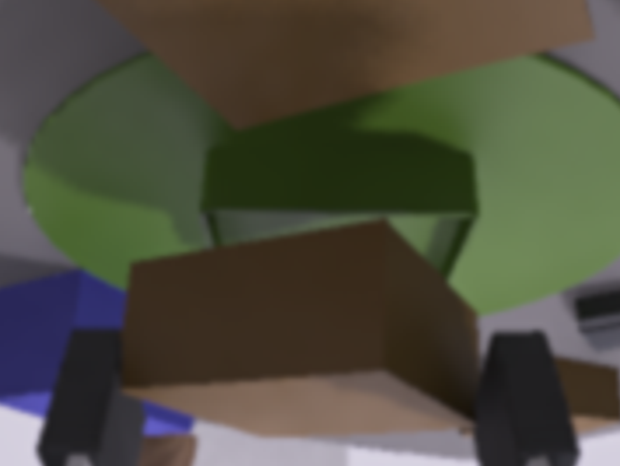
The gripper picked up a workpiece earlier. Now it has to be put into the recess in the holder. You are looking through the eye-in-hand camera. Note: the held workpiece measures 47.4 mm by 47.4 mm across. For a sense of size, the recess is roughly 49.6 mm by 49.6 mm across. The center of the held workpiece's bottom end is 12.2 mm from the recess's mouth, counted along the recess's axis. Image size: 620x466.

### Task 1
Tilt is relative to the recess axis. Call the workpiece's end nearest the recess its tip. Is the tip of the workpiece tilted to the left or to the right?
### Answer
The tip is tilted to the right.
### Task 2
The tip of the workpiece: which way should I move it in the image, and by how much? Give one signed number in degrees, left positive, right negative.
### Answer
2°
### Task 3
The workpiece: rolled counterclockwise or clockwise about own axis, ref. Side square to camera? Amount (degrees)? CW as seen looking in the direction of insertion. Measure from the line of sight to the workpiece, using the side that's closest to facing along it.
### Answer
Counterclockwise, 28 degrees
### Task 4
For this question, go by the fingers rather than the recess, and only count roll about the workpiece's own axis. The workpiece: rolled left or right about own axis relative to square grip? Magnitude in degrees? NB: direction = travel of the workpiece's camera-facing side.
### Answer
Left, 28 degrees
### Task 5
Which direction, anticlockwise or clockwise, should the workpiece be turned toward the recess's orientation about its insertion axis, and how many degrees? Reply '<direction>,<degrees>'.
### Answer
clockwise,28
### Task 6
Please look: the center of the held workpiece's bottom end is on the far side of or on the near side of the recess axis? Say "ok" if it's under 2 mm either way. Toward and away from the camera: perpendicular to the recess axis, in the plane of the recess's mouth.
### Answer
Near side
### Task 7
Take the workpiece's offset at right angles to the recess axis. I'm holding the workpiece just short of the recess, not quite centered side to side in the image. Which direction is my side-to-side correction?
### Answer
Rightward.
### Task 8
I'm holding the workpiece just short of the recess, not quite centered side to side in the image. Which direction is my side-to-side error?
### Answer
Leftward.
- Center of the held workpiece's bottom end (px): (315, 289)
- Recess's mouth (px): (336, 267)
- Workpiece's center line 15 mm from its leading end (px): (311, 370)
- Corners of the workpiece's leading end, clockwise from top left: (130, 261), (385, 216), (478, 313), (269, 337)
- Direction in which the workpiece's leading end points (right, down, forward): [0.04, -0.92, 0.38]
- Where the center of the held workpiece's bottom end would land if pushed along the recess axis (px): (316, 229)
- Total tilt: 2 degrees
